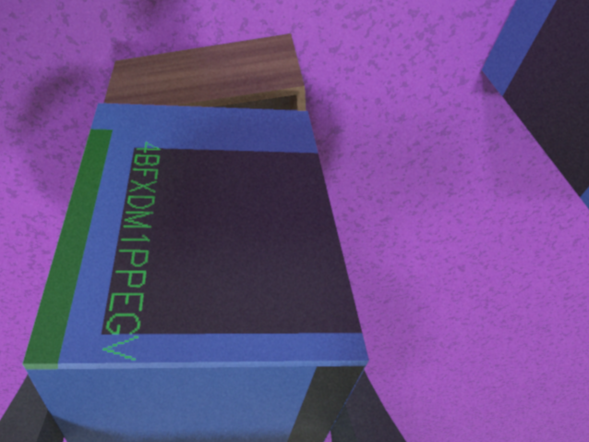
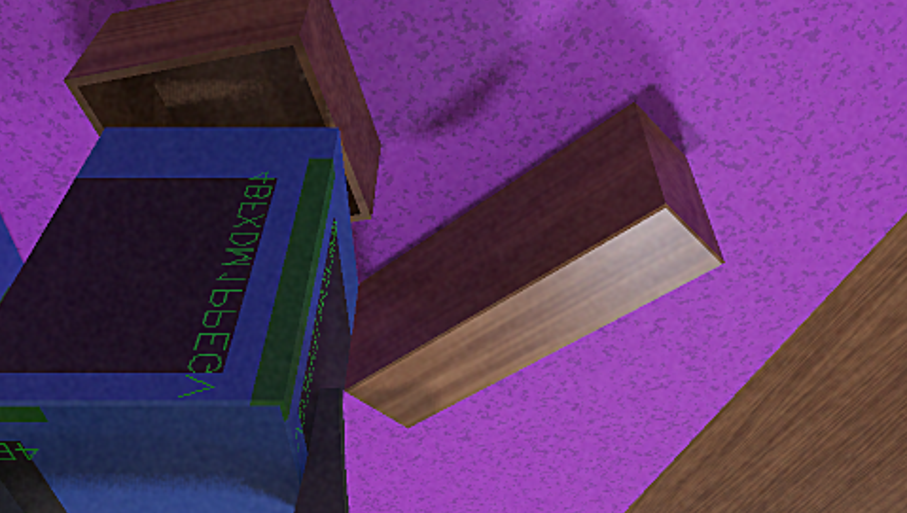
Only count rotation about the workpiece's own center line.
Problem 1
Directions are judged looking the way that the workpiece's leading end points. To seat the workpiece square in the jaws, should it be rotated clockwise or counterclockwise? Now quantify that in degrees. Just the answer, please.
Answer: 0 degrees
